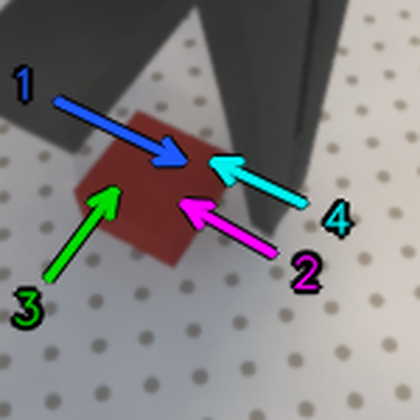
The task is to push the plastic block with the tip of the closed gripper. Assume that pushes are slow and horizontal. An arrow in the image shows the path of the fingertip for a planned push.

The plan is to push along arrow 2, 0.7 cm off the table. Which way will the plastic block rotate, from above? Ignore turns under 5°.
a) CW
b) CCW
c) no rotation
c
